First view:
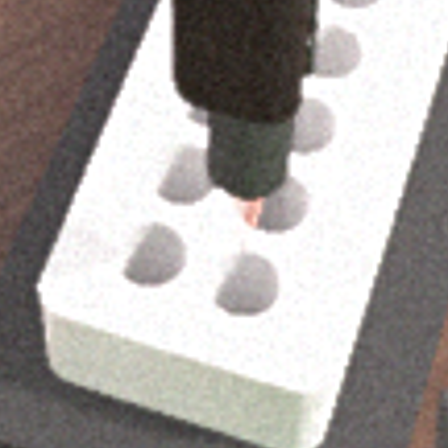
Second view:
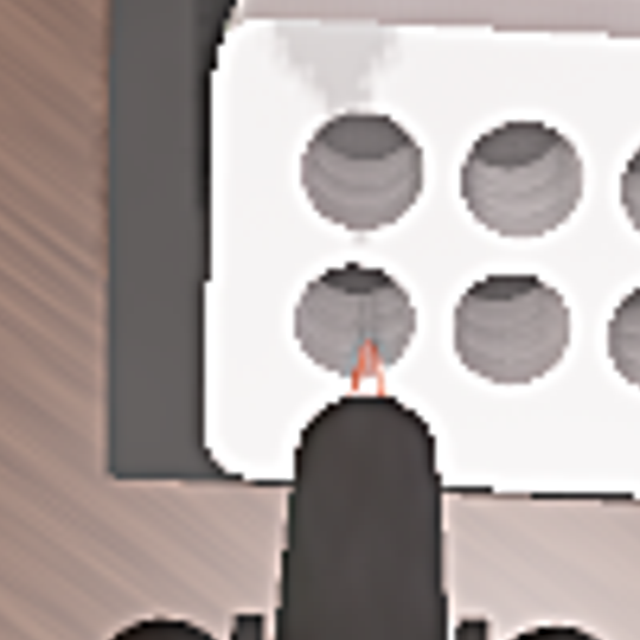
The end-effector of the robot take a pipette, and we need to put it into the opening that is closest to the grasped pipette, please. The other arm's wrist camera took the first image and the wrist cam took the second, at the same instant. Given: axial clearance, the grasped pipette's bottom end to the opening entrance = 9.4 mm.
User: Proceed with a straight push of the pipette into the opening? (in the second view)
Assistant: Yes. It's lined up and straight, so push it straight in.
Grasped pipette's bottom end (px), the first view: [243, 245]
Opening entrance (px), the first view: [244, 283]
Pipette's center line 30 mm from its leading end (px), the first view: [248, 148]
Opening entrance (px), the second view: [354, 321]
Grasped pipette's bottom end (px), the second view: [369, 347]
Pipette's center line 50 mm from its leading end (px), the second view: [362, 602]
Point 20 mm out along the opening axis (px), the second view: [350, 400]
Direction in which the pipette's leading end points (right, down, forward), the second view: [-0.02, -0.29, 0.96]
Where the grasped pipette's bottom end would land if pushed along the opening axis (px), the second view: [370, 313]
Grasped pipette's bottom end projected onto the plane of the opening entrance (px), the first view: [241, 273]
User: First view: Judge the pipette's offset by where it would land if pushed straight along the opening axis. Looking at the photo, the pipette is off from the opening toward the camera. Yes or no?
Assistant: No
